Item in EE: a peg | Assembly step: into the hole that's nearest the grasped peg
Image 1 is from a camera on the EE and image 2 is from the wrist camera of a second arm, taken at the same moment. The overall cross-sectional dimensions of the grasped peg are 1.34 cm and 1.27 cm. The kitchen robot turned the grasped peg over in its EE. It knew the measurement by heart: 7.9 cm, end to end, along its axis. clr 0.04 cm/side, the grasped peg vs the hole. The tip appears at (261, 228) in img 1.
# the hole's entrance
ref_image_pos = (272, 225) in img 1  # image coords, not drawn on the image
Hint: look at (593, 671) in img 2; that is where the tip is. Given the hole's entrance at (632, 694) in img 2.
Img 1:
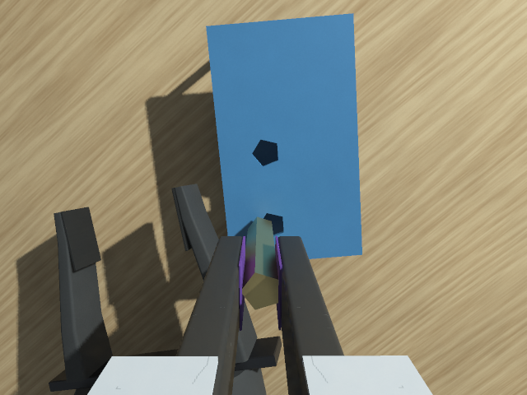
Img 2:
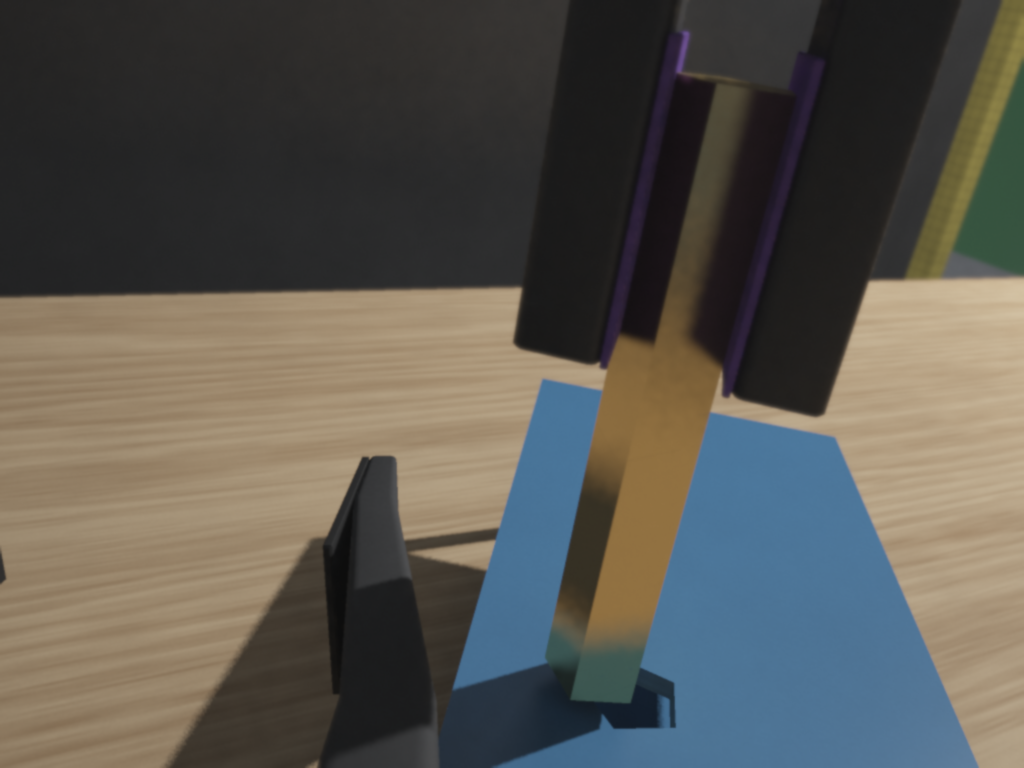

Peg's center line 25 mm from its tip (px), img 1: (261, 242)
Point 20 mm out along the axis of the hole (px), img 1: (273, 235)
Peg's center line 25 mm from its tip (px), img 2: (630, 521)
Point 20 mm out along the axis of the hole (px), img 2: (663, 580)
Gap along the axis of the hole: 3.0 mm
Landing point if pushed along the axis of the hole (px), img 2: (589, 687)
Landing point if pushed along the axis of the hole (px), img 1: (261, 227)

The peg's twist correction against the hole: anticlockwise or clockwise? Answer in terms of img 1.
The twist correction is anticlockwise.

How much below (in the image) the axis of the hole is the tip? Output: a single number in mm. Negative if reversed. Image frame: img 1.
1.0

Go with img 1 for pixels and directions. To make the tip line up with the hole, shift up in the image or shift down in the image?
Up

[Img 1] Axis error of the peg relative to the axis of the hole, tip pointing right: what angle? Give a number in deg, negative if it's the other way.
0

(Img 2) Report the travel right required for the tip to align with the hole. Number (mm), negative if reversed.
6.0

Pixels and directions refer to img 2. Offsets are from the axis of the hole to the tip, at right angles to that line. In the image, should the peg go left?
No
